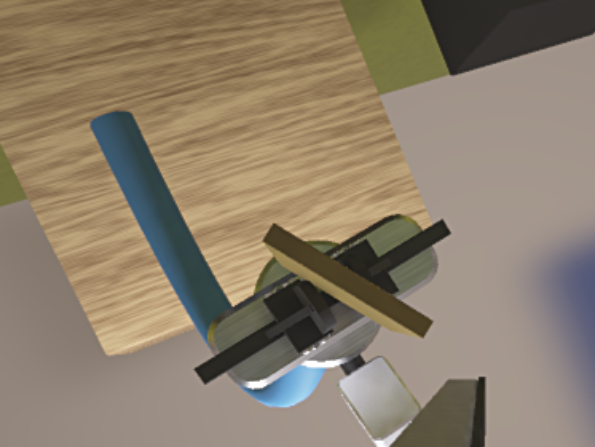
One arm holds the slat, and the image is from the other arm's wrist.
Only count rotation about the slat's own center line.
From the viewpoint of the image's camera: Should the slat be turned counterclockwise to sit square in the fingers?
No

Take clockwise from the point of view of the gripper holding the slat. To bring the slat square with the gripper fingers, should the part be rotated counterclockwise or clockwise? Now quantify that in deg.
26° counterclockwise

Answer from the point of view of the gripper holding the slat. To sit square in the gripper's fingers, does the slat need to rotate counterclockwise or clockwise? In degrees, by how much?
26° counterclockwise

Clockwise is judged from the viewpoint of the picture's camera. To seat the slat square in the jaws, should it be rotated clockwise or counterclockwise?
Clockwise
